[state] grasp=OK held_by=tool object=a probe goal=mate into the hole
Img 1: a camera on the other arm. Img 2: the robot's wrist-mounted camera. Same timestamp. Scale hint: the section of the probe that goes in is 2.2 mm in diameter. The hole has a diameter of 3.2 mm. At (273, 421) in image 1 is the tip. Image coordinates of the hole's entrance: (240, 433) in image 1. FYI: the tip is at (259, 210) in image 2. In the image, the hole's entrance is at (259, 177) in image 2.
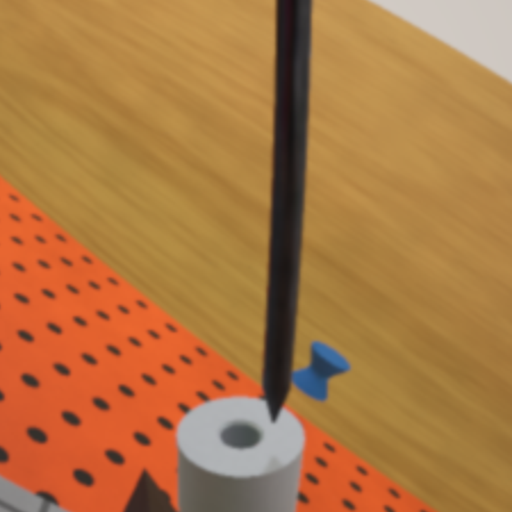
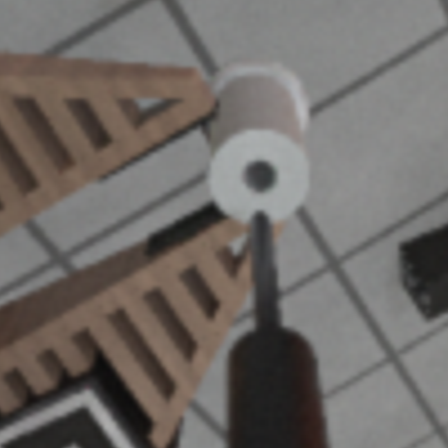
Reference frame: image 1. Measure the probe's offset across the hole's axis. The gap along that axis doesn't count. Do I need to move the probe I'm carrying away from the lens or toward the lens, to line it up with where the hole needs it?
I need to move it away from the lens.
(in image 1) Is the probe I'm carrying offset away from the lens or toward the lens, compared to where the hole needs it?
It's offset toward the lens.
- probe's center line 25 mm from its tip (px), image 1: (292, 82)
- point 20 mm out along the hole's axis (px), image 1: (250, 190)
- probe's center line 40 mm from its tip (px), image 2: (274, 405)
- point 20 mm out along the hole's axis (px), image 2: (265, 251)
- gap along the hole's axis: 2.3 mm
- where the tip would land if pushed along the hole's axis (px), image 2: (258, 203)
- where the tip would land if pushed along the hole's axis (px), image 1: (271, 444)
